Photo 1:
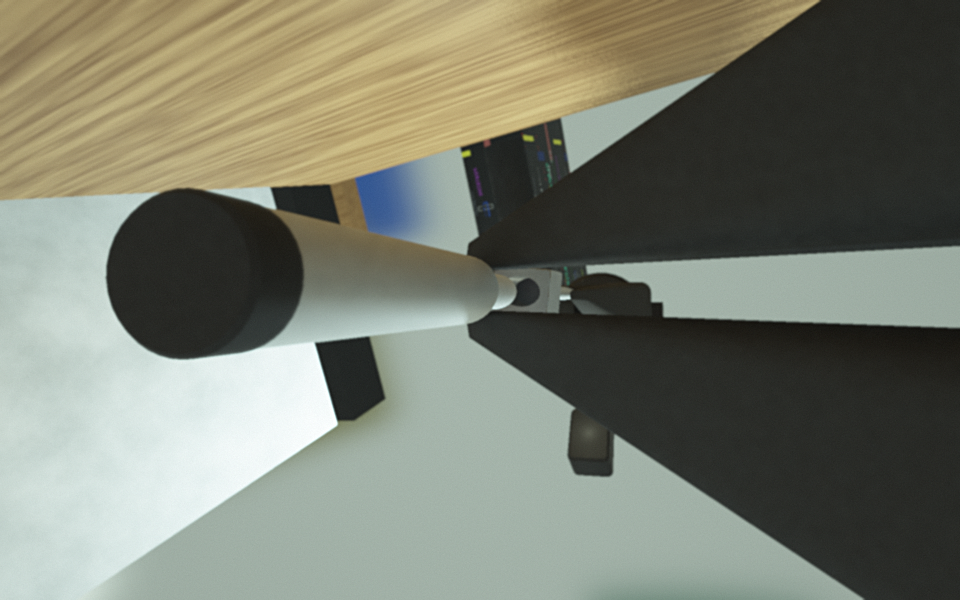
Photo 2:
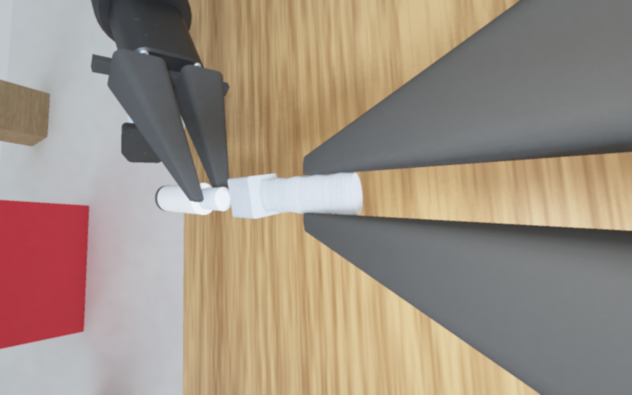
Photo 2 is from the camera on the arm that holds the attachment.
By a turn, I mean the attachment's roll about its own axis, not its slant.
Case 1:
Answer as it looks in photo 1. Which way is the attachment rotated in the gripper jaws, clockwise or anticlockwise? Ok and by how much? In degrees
Clockwise, 8°
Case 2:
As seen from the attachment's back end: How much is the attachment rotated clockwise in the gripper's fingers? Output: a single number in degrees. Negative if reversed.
-8
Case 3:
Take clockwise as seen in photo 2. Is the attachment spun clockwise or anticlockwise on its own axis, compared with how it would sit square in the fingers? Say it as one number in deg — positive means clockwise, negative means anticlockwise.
-8
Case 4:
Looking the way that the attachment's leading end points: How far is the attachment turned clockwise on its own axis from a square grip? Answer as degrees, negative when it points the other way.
-8
